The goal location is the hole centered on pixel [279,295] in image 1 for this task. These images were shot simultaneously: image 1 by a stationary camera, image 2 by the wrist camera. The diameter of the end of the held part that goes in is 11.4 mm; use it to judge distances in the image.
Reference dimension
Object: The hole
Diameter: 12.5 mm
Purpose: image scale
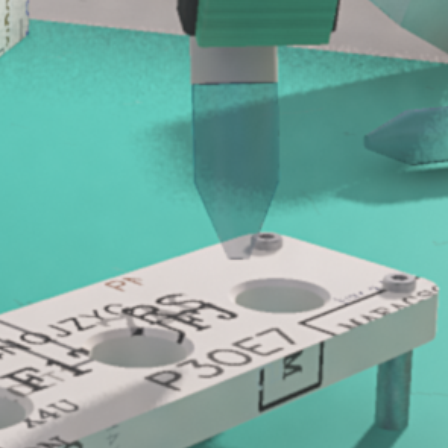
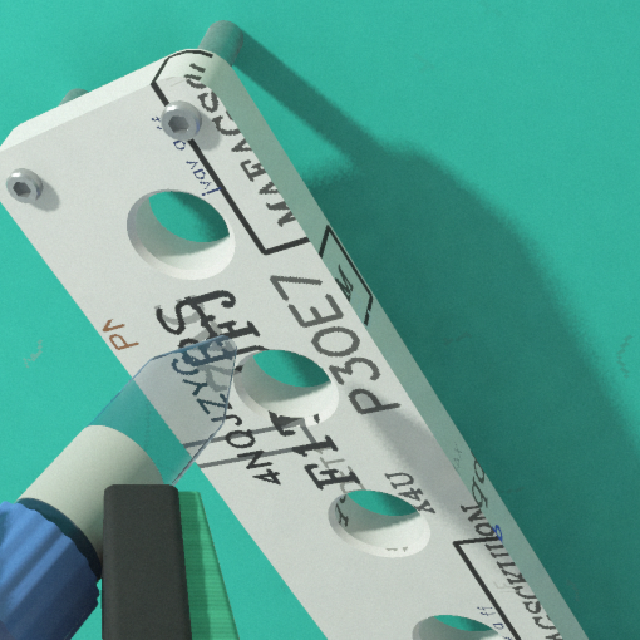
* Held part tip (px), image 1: (238, 258)
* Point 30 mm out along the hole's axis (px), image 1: (288, 86)
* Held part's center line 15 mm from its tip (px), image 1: (236, 145)
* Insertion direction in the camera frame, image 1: [-0.06, 0.96, 0.27]
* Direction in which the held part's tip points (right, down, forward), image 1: [0.02, 1.00, 0.01]
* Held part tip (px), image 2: (226, 344)
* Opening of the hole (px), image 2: (179, 235)
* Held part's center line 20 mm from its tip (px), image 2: (136, 448)
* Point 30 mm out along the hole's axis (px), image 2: (102, 404)
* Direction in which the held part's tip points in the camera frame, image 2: [0.59, -0.48, 0.65]
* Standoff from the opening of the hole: 9 mm
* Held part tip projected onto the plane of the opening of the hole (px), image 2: (243, 298)
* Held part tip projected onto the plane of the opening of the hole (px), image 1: (236, 321)

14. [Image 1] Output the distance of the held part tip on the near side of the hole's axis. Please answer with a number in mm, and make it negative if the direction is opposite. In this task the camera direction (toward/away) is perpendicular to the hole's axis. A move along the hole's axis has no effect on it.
11

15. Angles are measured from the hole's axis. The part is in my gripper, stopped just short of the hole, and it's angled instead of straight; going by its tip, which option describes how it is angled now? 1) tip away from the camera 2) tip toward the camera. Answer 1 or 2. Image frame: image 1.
2

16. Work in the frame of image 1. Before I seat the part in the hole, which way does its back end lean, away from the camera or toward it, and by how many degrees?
Away from the camera, by 16 degrees.

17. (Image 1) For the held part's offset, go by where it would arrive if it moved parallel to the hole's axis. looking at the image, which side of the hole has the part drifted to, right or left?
left

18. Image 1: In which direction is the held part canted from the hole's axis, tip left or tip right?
Right
